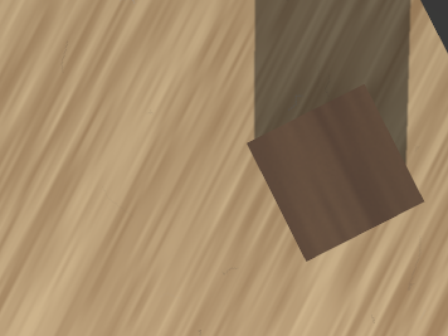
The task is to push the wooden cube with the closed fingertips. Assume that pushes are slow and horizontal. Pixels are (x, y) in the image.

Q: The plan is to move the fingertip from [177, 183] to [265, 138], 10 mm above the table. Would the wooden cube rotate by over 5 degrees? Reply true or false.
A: true
